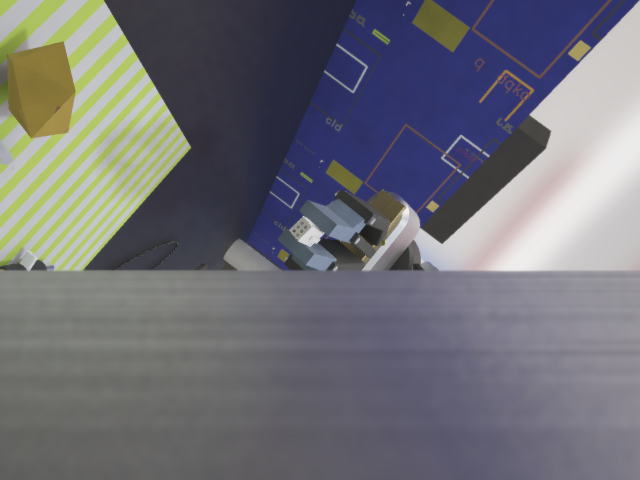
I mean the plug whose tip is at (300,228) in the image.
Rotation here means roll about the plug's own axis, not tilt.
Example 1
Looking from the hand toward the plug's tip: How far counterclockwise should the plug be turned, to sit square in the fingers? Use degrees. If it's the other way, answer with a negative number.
-7.2
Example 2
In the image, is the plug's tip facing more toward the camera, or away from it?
toward
